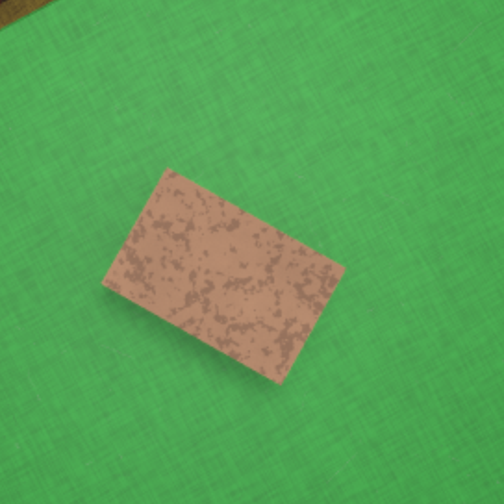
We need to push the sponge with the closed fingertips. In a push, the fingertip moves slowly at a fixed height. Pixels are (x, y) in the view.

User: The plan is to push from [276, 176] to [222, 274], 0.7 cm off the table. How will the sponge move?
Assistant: It slides along with almost no turn.
